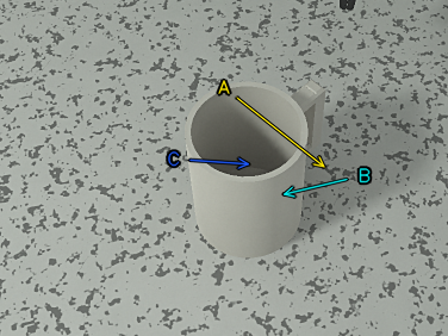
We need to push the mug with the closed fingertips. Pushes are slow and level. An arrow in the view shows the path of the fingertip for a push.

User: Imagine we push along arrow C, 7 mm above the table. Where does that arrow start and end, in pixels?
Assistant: From (189, 160) to (248, 164)

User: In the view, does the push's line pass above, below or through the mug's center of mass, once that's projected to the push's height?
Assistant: Above it

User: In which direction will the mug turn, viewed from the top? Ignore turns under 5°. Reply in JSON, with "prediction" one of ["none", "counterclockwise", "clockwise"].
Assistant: {"prediction": "clockwise"}
